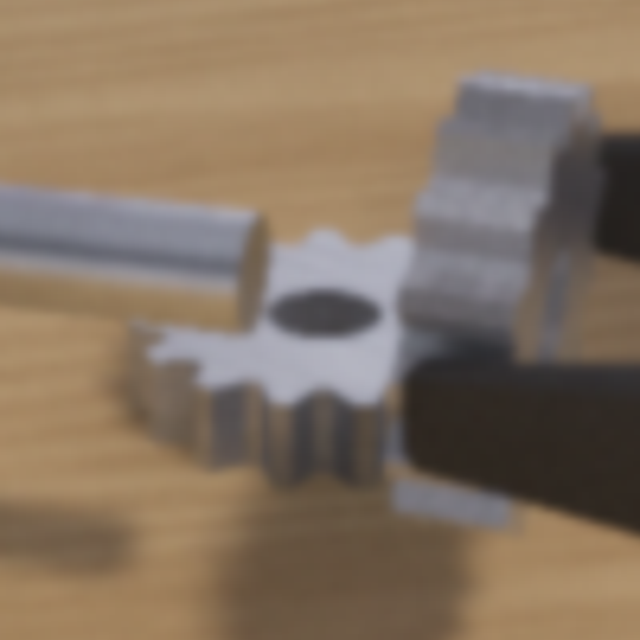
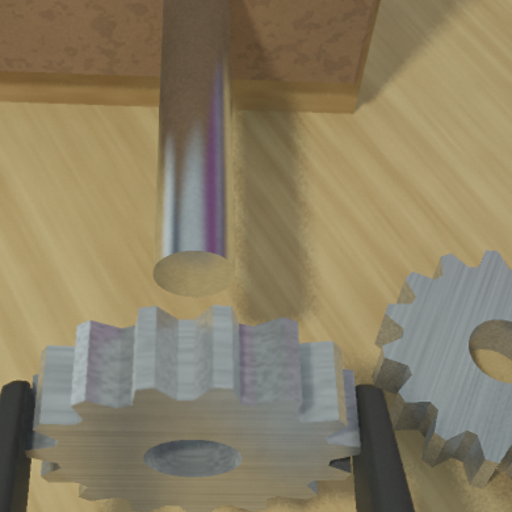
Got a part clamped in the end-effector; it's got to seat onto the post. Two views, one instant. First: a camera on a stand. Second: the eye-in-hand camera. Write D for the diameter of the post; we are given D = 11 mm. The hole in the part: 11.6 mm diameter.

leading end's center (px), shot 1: (440, 294)
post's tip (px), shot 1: (254, 274)
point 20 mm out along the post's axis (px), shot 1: (485, 301)
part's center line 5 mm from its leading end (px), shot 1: (499, 303)
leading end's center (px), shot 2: (193, 383)
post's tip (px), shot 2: (194, 274)
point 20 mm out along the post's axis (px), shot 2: (193, 412)
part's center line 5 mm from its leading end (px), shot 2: (193, 422)
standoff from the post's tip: 1.62 cm
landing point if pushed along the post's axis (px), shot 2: (194, 273)
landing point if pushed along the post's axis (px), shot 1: (254, 273)

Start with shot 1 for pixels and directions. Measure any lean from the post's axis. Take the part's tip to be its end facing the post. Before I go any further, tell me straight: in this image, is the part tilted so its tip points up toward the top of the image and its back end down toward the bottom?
Yes

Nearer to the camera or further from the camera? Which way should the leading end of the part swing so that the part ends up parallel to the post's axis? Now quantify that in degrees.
further, 1 degree

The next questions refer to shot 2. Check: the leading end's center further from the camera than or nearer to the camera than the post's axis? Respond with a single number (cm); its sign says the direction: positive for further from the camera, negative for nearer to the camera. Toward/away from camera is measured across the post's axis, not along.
-0.02

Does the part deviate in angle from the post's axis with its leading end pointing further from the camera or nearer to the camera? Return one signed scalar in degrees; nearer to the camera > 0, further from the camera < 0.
3

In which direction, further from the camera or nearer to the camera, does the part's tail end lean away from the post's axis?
further
